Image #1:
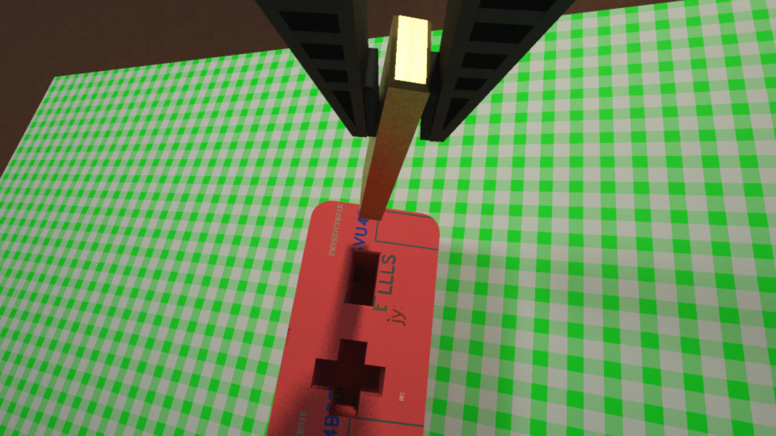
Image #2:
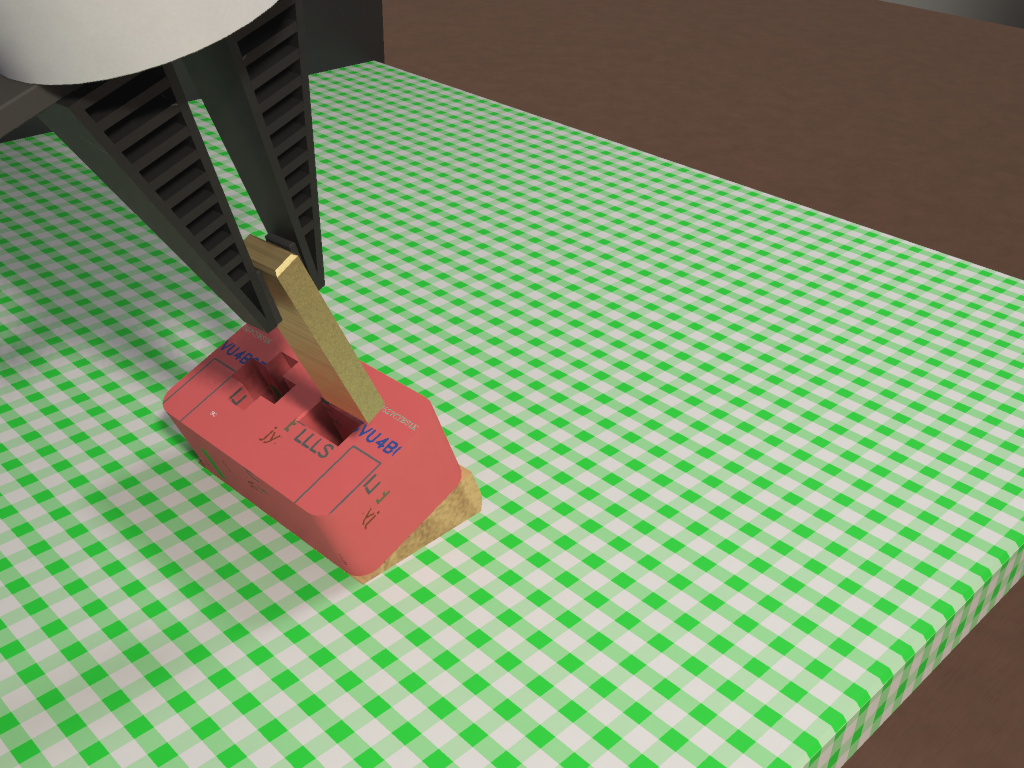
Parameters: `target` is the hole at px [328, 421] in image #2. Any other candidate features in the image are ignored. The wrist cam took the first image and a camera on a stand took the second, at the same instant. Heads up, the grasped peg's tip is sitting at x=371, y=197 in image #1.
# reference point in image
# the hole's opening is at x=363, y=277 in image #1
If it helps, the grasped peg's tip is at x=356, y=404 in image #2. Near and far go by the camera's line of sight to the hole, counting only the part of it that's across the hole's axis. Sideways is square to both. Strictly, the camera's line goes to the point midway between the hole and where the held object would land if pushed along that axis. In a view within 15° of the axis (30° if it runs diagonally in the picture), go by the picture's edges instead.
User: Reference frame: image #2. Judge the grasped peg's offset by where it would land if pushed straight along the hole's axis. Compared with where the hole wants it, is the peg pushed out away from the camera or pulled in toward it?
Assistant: Pulled in
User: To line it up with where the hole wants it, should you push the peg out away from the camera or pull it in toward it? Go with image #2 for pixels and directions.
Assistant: Push out
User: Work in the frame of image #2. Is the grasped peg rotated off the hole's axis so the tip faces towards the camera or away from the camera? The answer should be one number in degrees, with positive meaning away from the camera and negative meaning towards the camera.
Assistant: +5
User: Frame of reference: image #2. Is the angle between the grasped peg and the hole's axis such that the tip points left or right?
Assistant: Right
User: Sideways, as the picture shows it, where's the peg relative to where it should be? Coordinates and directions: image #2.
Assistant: Too far right
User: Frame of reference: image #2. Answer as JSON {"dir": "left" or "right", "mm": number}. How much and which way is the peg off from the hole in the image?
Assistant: {"dir": "right", "mm": 12}
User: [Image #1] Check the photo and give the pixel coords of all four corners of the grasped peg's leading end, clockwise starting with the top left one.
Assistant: x=365, y=176, x=380, y=178, x=377, y=218, x=361, y=216
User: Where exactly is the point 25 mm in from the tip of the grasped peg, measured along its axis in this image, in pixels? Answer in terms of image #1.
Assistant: x=379, y=166
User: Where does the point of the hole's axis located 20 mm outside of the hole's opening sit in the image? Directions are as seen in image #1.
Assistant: x=363, y=269
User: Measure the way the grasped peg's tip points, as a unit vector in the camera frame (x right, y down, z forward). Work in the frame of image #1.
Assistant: [-0.15, 0.37, 0.92]
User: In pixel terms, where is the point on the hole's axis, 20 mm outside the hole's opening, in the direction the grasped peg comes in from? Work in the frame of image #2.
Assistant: x=308, y=386
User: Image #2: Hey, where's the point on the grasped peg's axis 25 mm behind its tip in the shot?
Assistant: x=329, y=360
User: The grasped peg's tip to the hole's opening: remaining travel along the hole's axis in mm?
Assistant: 26 mm
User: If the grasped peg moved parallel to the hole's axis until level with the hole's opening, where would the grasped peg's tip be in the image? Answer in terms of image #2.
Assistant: x=380, y=450
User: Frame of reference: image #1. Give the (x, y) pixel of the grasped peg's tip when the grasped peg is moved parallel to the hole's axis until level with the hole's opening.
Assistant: x=369, y=217
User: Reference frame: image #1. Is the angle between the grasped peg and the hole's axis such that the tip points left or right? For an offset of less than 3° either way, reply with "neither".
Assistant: Left
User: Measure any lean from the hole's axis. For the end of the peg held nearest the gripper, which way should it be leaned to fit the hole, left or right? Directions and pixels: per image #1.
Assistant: left
